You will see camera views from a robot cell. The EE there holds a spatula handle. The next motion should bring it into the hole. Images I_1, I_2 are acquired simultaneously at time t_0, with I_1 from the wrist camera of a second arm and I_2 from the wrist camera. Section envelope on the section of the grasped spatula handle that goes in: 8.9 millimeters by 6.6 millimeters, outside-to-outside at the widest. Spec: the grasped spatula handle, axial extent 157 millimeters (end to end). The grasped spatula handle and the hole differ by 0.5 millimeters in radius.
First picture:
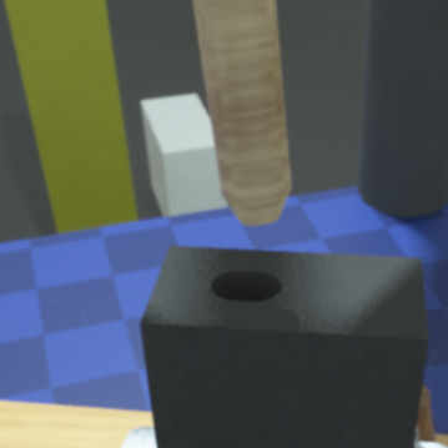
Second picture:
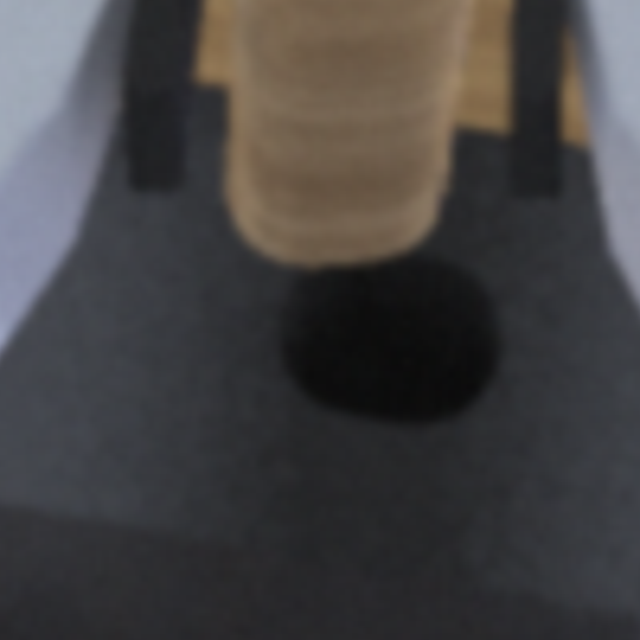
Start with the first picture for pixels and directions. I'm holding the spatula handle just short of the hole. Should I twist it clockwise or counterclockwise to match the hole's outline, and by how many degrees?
Clockwise, 17 degrees.
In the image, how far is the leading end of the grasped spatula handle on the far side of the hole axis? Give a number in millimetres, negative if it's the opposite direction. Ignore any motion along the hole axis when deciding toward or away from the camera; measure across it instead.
-1.5
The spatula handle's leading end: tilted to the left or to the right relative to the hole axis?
Right
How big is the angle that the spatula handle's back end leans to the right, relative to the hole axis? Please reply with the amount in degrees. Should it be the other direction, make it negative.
-5
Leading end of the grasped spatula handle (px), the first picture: (259, 217)
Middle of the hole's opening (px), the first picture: (246, 285)
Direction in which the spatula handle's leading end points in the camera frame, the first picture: [0.06, 0.77, 0.64]
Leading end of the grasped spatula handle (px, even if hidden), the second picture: (332, 216)
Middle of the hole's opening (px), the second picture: (390, 335)
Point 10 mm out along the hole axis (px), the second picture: (379, 264)
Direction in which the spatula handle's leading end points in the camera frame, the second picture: [-0.04, 0.52, 0.85]
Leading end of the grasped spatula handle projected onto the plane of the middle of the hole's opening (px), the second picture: (347, 299)
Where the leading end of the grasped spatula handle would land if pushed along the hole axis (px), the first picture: (260, 291)
